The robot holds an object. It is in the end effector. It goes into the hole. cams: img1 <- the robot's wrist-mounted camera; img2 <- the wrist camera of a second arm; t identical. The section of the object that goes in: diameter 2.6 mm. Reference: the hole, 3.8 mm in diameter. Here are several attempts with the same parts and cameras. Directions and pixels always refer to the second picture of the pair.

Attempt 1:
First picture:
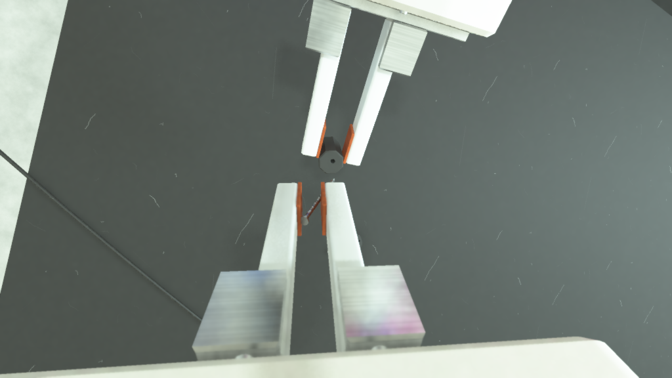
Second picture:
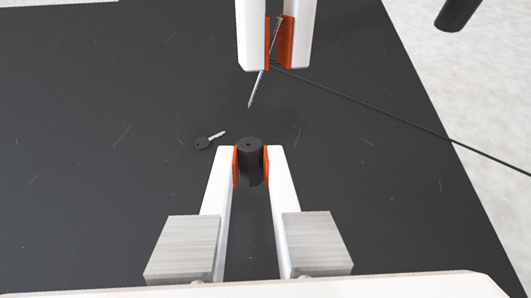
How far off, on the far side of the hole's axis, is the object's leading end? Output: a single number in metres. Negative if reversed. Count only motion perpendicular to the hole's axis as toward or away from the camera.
0.0016
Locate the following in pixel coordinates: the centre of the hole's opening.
(248, 144)
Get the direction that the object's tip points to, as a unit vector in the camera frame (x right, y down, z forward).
[-0.37, 0.80, 0.47]

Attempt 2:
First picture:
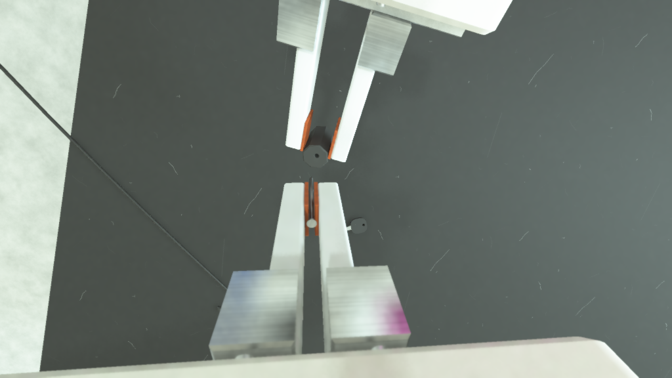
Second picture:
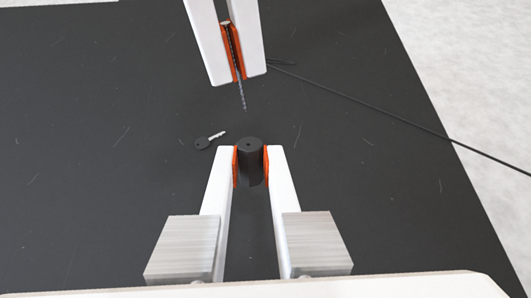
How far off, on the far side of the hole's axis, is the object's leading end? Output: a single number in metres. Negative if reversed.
0.0031
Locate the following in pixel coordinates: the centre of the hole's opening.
(248, 144)
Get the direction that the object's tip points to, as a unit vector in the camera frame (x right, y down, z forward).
[0.13, 0.68, 0.72]

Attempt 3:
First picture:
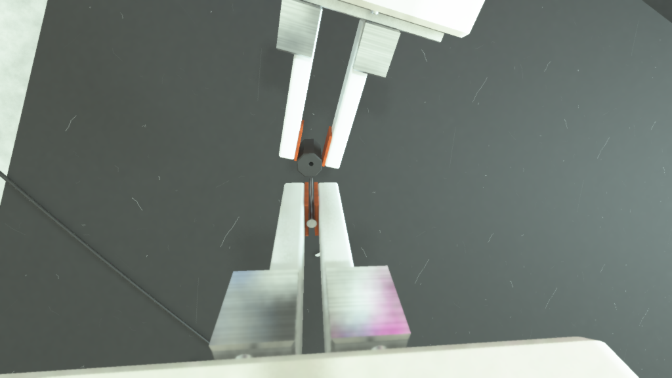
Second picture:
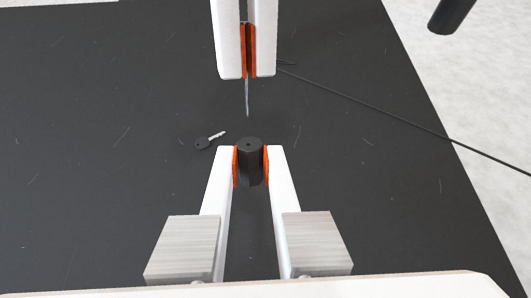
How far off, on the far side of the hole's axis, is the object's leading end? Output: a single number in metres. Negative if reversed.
0.0000
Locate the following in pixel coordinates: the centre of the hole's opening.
(248, 144)
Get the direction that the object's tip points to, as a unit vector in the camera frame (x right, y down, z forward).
[-0.01, 0.82, 0.58]
